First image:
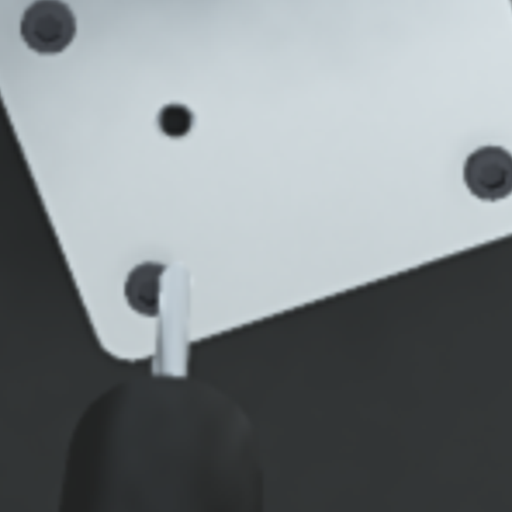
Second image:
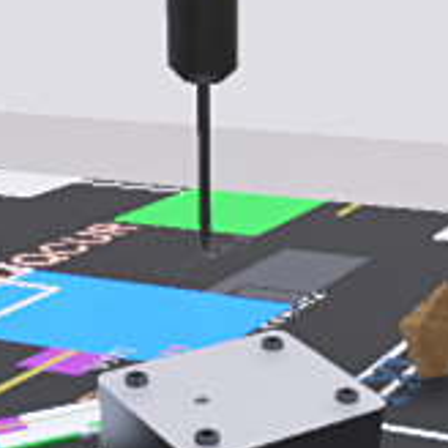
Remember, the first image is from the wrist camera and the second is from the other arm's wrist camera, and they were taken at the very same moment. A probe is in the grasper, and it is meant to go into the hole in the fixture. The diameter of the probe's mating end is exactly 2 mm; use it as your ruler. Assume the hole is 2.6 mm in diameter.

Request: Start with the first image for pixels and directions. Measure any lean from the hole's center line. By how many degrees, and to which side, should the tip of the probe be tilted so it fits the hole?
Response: 2° to the left
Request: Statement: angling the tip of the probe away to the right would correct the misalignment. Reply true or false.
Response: false
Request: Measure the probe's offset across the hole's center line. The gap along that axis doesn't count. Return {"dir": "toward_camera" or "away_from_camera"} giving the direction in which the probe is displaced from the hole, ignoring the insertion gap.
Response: {"dir": "away_from_camera"}
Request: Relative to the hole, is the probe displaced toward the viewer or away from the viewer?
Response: Away from the viewer
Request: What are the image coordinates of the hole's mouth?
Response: (175, 123)
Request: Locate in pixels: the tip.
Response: (177, 263)
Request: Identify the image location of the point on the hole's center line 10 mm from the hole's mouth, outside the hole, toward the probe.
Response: (176, 164)
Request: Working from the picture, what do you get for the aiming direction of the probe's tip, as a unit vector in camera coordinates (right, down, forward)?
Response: [0.04, -0.30, 0.95]
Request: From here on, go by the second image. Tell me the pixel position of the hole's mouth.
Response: (201, 399)
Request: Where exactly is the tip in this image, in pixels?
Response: (205, 251)
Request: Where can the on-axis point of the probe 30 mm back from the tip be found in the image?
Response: (203, 60)
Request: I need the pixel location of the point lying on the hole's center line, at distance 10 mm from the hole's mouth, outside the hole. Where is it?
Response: (202, 346)
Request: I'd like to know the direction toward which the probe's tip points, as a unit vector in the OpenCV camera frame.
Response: [-0.06, 0.86, 0.51]
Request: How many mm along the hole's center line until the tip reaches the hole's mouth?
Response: 27.2 mm
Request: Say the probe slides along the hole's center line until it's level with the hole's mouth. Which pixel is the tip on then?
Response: (202, 401)
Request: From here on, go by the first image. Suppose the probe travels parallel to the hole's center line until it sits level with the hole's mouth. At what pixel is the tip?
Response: (175, 135)
